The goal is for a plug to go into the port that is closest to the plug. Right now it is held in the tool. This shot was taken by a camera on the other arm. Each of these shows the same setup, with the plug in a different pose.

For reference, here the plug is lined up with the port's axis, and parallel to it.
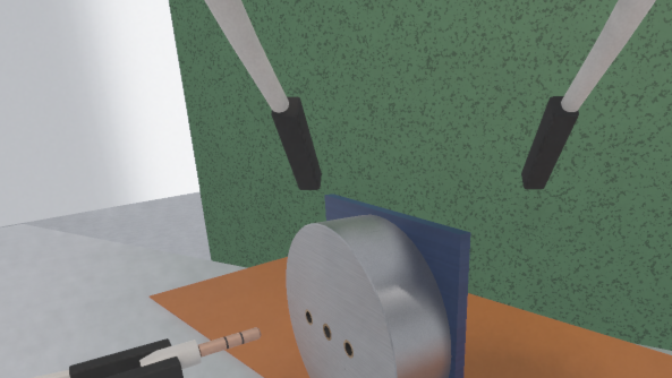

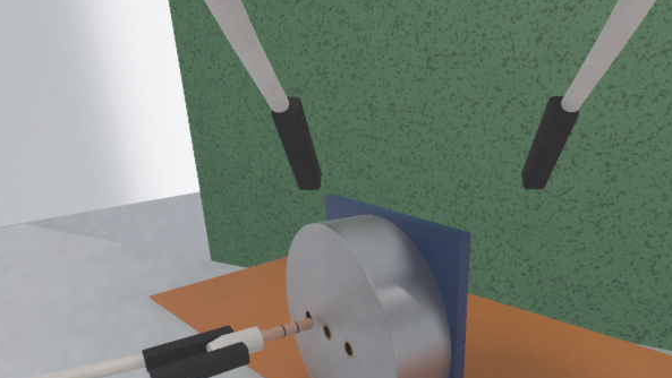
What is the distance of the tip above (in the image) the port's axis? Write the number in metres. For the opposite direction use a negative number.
-0.0035
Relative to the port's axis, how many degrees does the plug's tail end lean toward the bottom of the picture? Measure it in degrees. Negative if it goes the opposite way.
-2
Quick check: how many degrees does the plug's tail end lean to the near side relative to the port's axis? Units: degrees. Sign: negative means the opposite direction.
6
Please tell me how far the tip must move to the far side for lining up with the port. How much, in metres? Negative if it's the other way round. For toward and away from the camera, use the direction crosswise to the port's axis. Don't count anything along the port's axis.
0.0058
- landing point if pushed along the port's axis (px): (314, 322)
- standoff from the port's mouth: 0.0019 m

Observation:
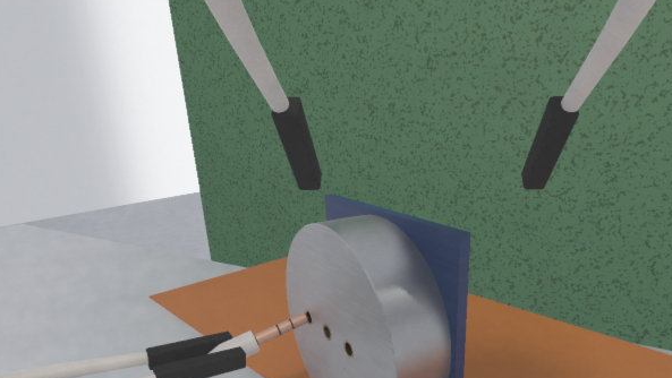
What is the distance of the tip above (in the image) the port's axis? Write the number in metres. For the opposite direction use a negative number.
0.0005
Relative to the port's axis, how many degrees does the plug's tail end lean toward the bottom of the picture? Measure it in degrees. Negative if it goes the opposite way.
8
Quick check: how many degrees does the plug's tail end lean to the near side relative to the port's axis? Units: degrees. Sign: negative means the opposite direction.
-8
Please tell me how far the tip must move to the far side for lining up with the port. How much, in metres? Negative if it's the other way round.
-0.0015
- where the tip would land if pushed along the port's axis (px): (307, 316)
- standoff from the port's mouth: 0.0006 m

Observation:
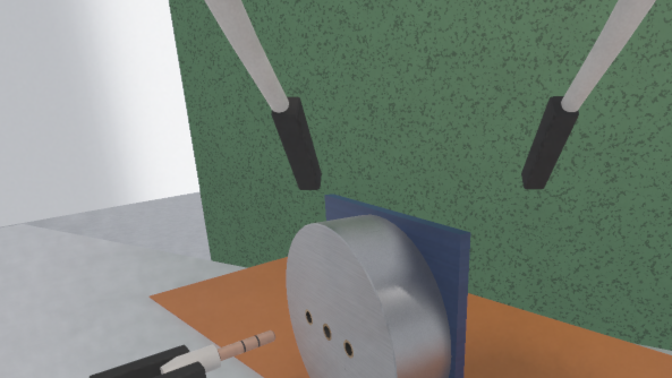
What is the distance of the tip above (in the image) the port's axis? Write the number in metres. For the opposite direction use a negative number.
-0.0036
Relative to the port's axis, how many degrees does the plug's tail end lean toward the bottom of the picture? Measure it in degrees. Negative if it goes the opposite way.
2
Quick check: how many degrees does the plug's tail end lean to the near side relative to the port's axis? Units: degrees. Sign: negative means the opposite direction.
5
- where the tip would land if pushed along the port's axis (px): (310, 323)
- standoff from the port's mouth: 0.0212 m

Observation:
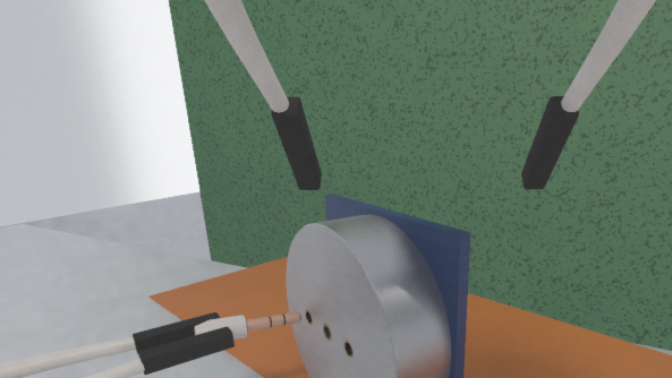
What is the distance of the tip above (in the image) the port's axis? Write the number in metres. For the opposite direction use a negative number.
0.0017
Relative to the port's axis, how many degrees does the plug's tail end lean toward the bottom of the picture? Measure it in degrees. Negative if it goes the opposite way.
-7
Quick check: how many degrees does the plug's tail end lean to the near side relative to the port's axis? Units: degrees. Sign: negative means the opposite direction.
-3
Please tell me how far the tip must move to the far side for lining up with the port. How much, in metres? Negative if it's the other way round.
-0.0037
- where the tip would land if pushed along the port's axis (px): (305, 315)
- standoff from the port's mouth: 0.0035 m

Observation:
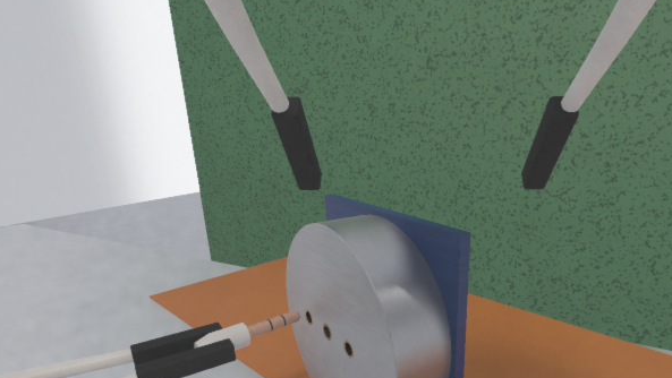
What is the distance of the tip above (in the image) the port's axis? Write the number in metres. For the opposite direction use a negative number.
0.0028
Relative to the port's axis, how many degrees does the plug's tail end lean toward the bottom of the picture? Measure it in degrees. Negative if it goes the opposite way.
3
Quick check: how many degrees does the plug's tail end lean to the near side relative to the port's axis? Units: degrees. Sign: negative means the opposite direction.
5
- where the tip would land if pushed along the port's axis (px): (307, 312)
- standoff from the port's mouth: 0.0059 m

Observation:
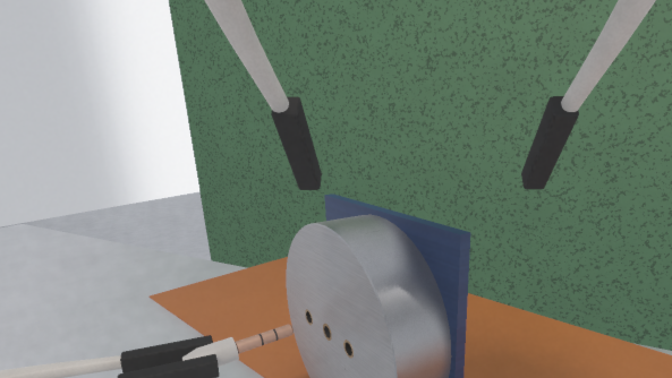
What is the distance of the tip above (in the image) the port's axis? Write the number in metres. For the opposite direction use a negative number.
-0.0034
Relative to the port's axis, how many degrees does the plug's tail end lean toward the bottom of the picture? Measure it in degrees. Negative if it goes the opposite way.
1
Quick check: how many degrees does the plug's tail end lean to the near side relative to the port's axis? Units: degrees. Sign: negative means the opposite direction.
-3
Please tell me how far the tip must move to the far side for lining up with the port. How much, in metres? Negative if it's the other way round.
0.0021
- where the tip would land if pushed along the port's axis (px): (311, 322)
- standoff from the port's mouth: 0.0118 m
